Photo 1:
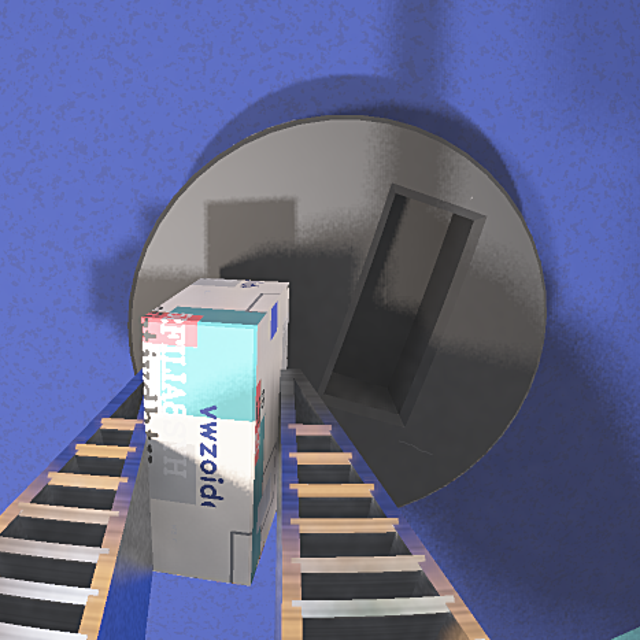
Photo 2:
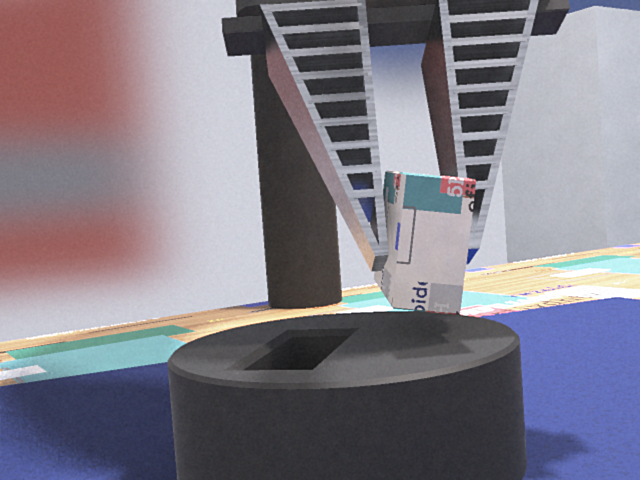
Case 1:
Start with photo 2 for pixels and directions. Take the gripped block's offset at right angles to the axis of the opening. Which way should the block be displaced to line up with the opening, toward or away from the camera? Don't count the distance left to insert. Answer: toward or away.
toward
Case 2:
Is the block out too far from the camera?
Yes
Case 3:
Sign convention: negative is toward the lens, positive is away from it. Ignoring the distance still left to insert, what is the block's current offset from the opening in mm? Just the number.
18
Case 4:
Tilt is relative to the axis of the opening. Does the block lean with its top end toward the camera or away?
toward
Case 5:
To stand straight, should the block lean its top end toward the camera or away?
away
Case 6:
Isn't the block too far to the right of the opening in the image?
Yes
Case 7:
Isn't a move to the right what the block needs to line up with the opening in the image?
No
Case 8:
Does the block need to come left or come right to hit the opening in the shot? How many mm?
Left, 35 mm
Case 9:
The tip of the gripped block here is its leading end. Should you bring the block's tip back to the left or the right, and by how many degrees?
The right, 9.8°
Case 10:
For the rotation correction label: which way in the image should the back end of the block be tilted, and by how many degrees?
Left, 9.8°
